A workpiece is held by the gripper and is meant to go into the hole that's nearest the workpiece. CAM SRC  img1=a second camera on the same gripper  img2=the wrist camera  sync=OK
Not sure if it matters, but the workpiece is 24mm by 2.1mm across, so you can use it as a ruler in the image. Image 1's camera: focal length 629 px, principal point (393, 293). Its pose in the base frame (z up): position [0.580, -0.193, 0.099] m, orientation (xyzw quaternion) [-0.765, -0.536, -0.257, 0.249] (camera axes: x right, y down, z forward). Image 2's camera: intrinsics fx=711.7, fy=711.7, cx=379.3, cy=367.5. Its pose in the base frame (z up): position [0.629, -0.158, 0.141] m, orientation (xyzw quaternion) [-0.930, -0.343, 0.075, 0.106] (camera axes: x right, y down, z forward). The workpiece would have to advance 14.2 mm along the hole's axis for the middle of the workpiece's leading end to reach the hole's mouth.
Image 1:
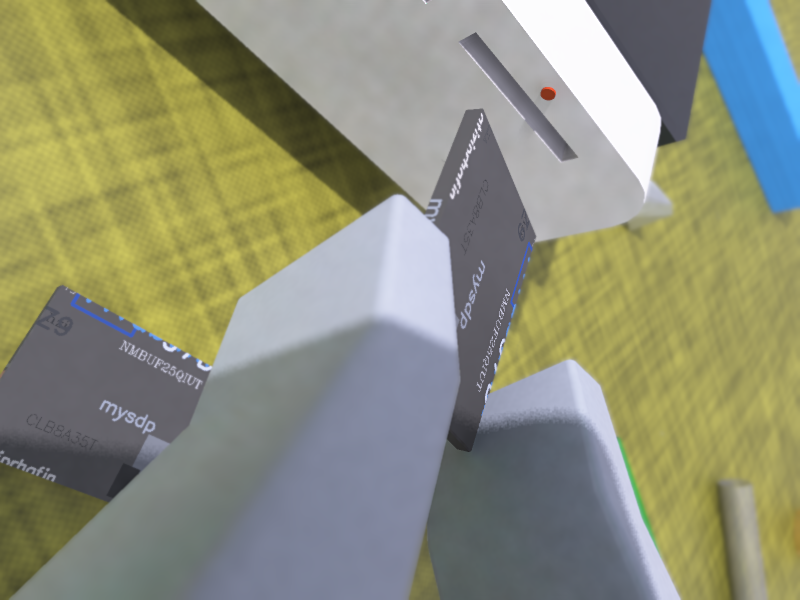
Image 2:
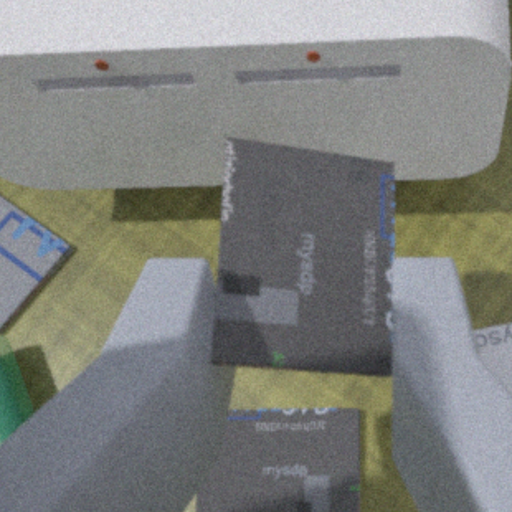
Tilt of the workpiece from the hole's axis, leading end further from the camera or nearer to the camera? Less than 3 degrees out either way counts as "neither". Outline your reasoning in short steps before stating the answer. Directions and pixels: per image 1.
If it were straight, the workpiece would be seen about 53° from end-on
It's seen about 53° from end-on
Its back end leans 53 - 53 = 0°
Answer: neither
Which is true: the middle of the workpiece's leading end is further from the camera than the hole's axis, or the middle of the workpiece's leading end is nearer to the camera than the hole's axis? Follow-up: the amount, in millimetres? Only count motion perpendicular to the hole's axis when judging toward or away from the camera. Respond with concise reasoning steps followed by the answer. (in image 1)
Image 1: leading end at (505, 178), hole at (522, 103)
Image 2: leading end at (311, 152), hole at (317, 74)
Let g be the gap along the axis, d the offset away from image 1's camera, and s the offset to the right in image 1
s ≈ 1.1 mm
In image 1 it looks 9.2 mm out along the axis: 0.72 g + 0.69 d - 0.01 s = 9.2
In image 2 it looks -0.5 mm across the axis (right is positive): 0.78 d + 0.63 s = -0.5
Solving: g = 14.3 mm, d = -1.5 mm
Answer: nearer, 1.5 mm
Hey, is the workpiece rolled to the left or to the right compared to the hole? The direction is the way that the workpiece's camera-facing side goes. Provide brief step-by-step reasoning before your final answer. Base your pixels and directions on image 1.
Across its leading end, its midline runs from (497, 178) to (513, 178)
Matched to the hole, that would run from (498, 180) to (511, 176)
So it's rolled about 19° to the right
Answer: right
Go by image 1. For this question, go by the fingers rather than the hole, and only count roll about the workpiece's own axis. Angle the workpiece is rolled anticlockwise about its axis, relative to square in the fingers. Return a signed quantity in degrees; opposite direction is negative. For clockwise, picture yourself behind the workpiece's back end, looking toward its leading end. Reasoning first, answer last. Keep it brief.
Across its leading end, its midline runs from (497, 178) to (513, 178)
Square in the fingers, that would run from (498, 180) to (512, 176)
So it's rolled about 17° clockwise
Answer: -17
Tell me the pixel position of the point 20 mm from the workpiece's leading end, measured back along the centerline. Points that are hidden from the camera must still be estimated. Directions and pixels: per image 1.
(459, 314)
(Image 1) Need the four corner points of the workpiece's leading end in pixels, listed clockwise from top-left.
(466, 108), (483, 107), (536, 235), (522, 234)
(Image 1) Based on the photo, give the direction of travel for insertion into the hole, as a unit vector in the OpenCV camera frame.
[0.33, -0.85, 0.41]
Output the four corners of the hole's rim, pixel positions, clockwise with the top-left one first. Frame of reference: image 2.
(233, 71), (400, 64), (401, 78), (238, 84)
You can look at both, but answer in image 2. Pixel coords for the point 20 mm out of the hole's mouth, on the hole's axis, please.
(314, 195)
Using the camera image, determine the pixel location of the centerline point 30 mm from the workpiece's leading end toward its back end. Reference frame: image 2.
(305, 355)
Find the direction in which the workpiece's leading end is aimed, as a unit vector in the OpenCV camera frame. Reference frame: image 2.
[0.01, -0.97, 0.25]
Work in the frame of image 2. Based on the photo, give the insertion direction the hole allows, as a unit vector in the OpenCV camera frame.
[0.00, -0.97, 0.25]
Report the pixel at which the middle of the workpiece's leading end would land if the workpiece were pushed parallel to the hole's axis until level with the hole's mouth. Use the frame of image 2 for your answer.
(314, 66)
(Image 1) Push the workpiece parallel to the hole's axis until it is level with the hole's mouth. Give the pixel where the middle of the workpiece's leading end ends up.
(532, 97)
